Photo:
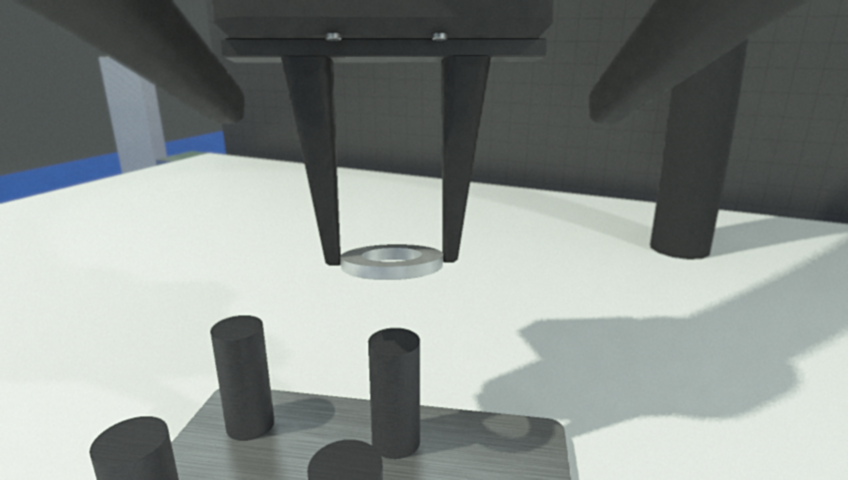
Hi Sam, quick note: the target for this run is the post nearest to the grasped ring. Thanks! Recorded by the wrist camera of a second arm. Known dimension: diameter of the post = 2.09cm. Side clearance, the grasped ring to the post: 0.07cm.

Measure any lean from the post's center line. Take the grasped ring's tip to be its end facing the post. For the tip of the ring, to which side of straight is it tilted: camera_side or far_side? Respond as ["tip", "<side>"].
["tip", "camera_side"]
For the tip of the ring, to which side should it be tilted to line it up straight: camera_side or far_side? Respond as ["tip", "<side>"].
["tip", "far_side"]
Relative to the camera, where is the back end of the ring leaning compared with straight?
Away from the camera
